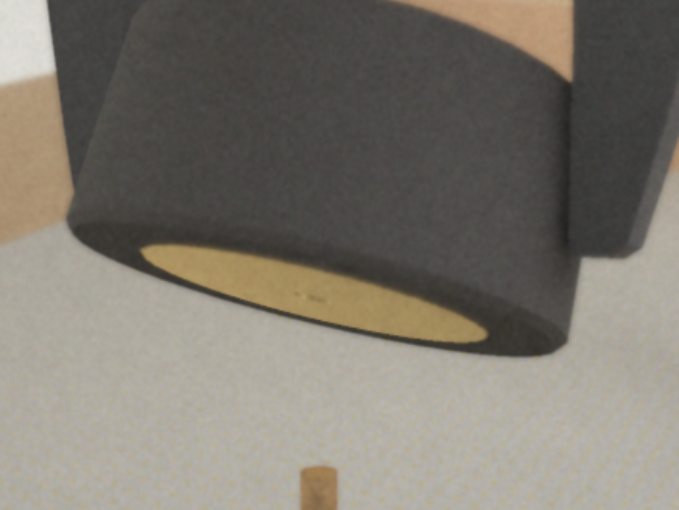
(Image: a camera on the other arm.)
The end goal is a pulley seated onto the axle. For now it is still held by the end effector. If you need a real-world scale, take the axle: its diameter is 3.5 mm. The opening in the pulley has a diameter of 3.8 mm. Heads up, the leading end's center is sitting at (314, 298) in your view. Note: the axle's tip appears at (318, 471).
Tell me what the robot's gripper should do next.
Swing the pulley's back end 14° left and 16° to the near side, pivoting on its leading end. Shift the pulley 1.0 mm to the near side. Then guide it straight on.
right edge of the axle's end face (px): (338, 471)
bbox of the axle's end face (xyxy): [299, 465, 338, 478]
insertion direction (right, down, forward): [0.00, 1.00, -0.01]
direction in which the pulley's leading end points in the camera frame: [-0.22, 0.93, -0.28]
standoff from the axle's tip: 15.6 mm
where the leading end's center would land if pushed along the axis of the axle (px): (314, 468)
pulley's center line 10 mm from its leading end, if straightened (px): (314, 190)
